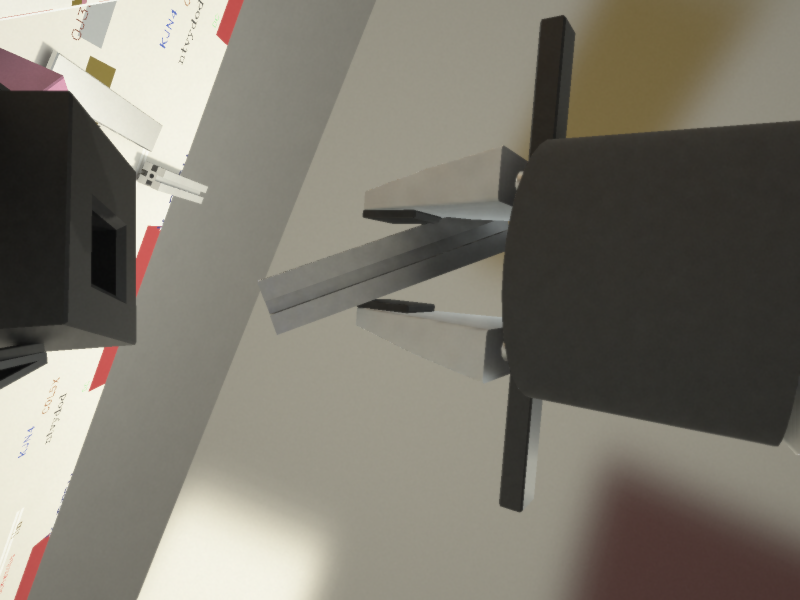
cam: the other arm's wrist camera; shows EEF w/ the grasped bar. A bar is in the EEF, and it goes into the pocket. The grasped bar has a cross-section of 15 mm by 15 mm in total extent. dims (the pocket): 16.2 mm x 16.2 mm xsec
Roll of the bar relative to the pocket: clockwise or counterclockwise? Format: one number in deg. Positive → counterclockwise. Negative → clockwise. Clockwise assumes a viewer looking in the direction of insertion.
+15
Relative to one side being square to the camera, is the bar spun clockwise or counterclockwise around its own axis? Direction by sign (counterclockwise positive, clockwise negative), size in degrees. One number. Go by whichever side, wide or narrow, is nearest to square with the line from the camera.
+4
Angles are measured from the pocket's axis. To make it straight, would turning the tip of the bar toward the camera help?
No
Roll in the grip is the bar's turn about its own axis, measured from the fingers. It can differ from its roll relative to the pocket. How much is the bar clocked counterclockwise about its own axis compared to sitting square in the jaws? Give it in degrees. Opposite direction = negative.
-1
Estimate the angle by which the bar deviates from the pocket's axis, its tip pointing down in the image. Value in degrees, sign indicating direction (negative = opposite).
+16
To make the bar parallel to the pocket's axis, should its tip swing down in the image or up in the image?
Up
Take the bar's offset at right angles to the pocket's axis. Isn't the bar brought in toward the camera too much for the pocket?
No
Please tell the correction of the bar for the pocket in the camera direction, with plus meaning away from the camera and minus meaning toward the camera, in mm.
-22.9 mm
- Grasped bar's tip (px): [267, 306]
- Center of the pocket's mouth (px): [110, 252]
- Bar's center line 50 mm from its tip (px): [429, 249]
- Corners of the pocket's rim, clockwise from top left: [95, 204], [124, 229], [123, 295], [94, 280]
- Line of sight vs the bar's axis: 88°
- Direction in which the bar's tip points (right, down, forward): [-0.92, 0.34, -0.20]
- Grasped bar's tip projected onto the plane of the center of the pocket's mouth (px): [148, 314]
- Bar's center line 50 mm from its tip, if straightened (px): [442, 294]
